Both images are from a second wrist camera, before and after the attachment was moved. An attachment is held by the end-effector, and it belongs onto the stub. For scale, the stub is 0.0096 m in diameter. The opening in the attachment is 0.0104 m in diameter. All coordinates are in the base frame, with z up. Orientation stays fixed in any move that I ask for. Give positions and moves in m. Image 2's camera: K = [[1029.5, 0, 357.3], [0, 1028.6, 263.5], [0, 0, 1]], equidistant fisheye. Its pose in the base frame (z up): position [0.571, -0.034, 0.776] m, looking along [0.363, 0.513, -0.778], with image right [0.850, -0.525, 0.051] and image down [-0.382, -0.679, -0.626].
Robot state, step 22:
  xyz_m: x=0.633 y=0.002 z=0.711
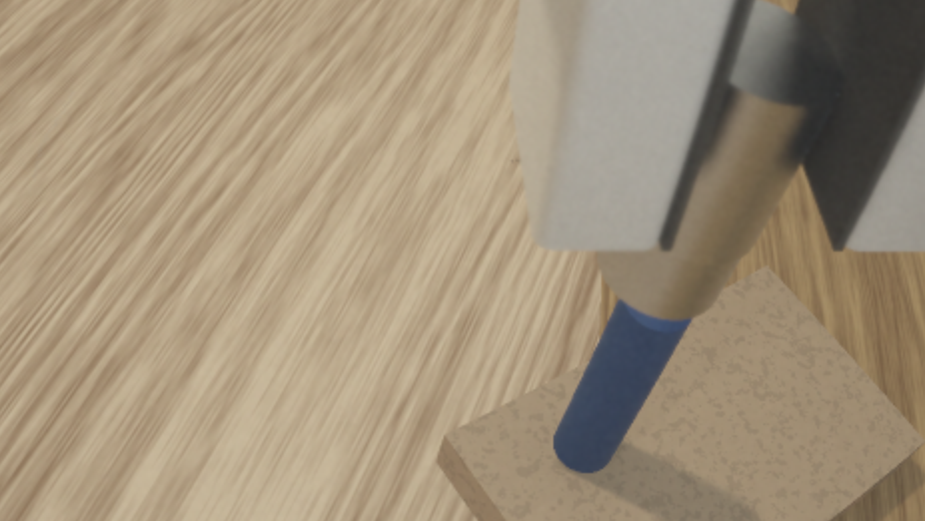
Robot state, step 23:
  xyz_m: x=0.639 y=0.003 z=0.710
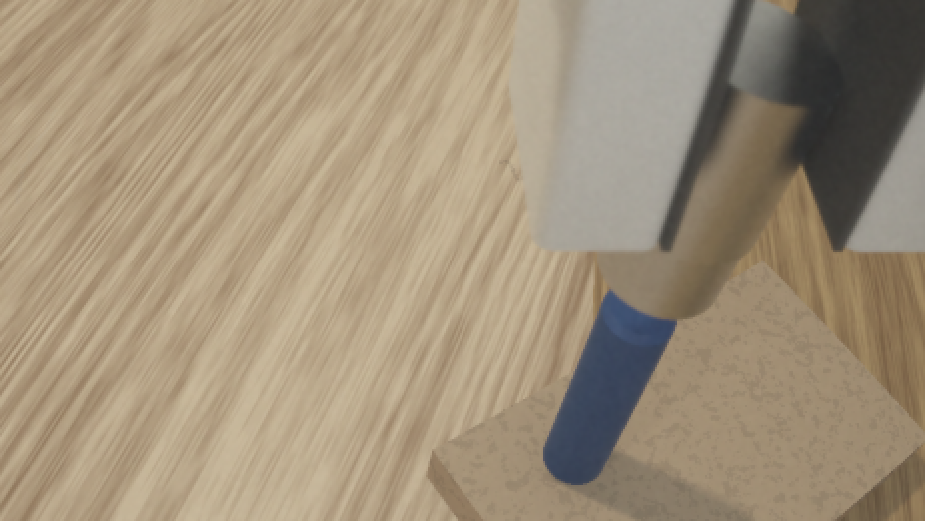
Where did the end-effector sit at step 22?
x=0.633 y=0.002 z=0.711

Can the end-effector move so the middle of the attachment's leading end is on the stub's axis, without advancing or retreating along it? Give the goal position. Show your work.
Now at x=0.639 y=0.003 z=0.710
Move by x=0.003 y=0.002 z=0.000
x: 0.639 + 0.003 = 0.642
y: 0.003 + 0.002 = 0.005
z: 0.710 + 0.000 = 0.710
Final answer: x=0.642 y=0.005 z=0.710
